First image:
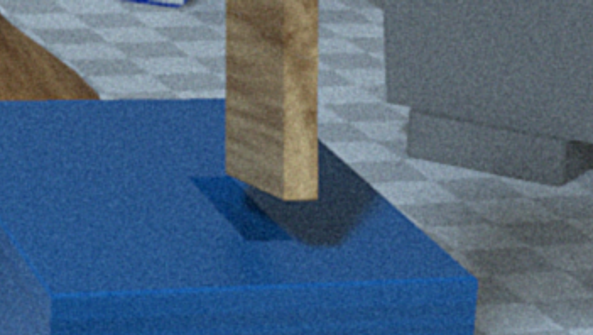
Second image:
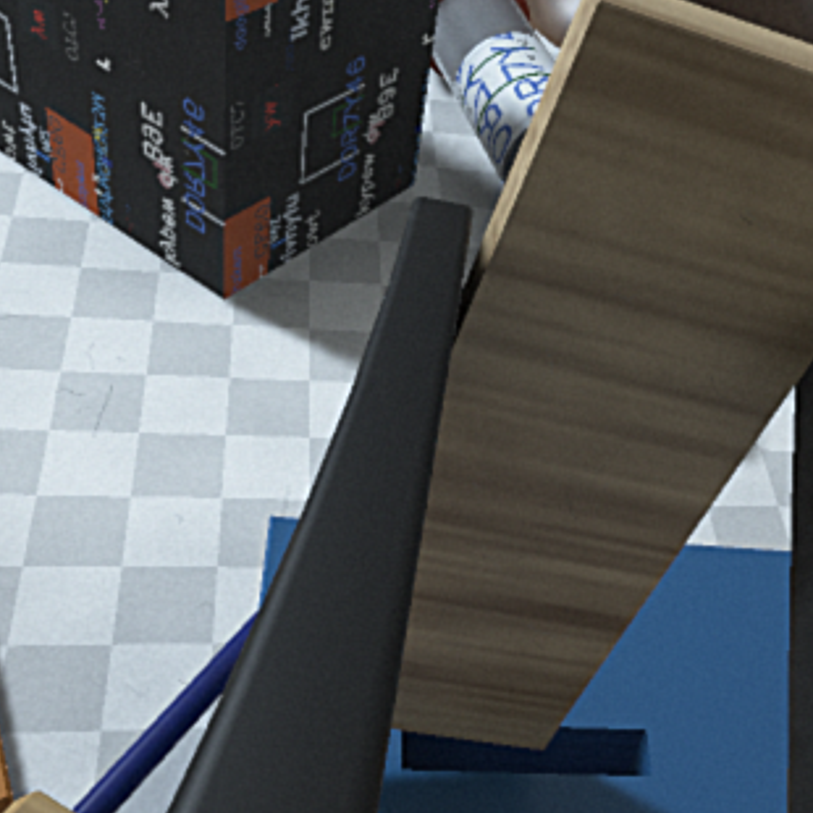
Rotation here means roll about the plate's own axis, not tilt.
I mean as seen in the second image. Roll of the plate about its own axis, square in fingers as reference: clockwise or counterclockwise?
counterclockwise
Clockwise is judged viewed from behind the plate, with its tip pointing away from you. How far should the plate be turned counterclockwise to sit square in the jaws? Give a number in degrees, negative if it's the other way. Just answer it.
-6
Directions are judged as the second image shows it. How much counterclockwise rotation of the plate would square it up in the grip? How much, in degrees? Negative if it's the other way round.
-6
